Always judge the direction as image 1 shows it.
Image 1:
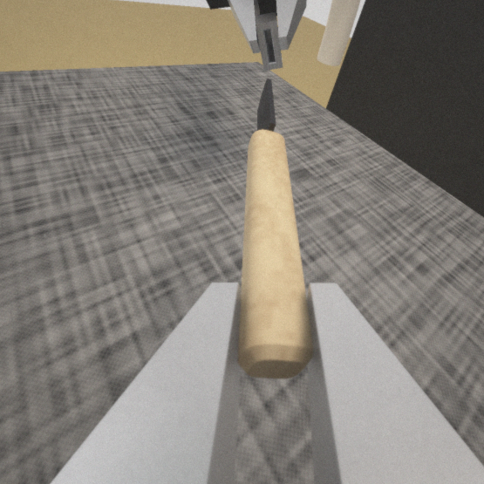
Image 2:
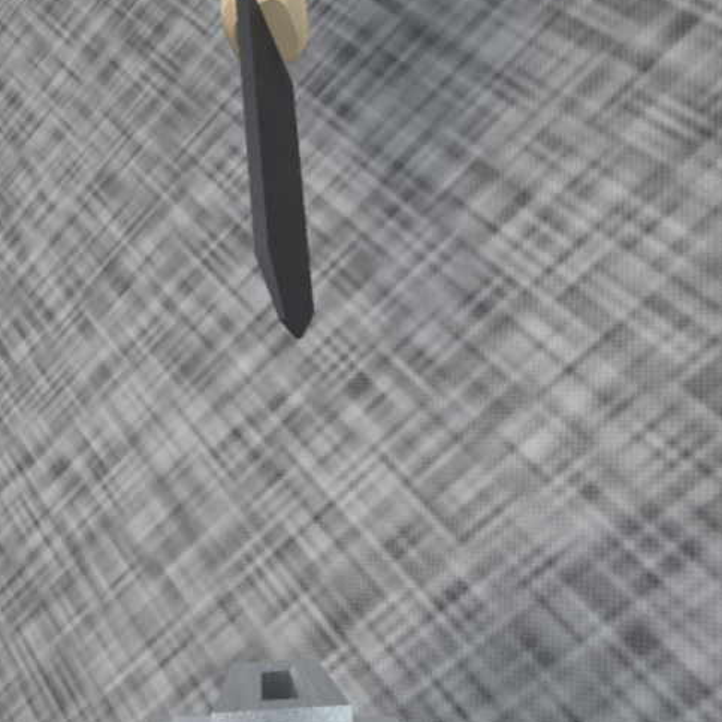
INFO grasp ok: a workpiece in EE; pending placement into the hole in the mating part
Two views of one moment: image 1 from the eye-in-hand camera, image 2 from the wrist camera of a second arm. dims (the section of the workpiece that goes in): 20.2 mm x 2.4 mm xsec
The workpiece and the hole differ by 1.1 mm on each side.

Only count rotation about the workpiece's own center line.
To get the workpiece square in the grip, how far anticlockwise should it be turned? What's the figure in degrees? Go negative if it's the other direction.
18

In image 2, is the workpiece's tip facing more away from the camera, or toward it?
Toward
